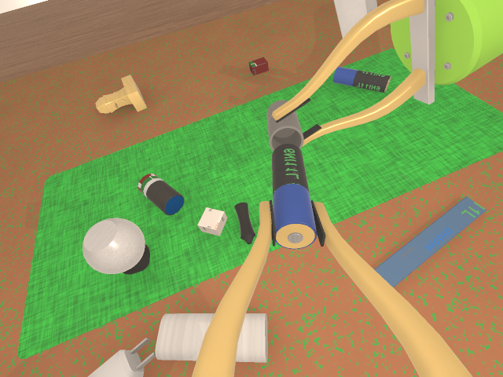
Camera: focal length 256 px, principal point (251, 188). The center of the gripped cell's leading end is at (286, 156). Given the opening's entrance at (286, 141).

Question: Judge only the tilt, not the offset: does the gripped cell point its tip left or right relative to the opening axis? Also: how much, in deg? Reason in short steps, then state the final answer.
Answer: Tip at (286, 156)
50 mm back along its center line: (292, 207)
If it were straight, that would be at (296, 207)
The difference has a component of 3.9 px left
At about 1.85 px/mm, that's 3.9 / 1.85 = 2.1 mm
Its rear end leans asin(2.1 / 50) = 2° that way, so its tip points right
Answer: 2° right

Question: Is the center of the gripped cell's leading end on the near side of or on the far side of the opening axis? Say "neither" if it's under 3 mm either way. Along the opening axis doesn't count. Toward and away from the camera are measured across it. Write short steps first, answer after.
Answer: Tip at (286, 156), opening at (286, 141)
Gap along the axis ≈ 15.6 mm
Pushed straight in, it lands at (284, 144)
Its miss has a component of 2.6 px to the far side
Scale that way ≈ 1.17 px/mm
Offset = 2.6 / 1.17 = 2.2 mm
Answer: neither

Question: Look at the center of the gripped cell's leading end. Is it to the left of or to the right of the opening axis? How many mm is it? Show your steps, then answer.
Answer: Tip at (286, 156), opening at (286, 141)
Gap along the axis ≈ 15.6 mm
Pushed straight in, it lands at (284, 144)
Its miss has a component of 2.3 px left
Scale that way ≈ 1.38 px/mm
Offset = 2.3 / 1.38 = 1.7 mm
Answer: 1.7 mm left
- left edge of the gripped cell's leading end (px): (272, 159)
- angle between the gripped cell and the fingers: 10°
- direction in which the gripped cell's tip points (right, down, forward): [0.05, -0.65, 0.75]
